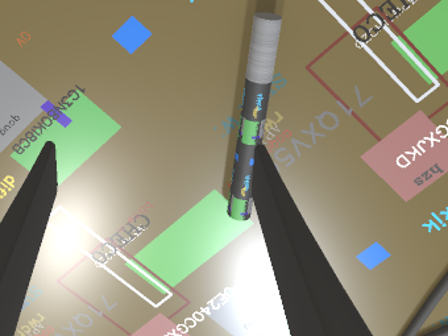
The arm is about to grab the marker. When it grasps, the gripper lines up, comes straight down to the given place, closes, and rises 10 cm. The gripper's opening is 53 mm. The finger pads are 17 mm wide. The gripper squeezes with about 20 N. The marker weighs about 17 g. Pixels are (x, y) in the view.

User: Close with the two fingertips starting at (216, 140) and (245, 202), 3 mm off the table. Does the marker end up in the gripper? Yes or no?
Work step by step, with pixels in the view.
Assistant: Way in: a finger hits the marker at (240, 219).
Answer: No
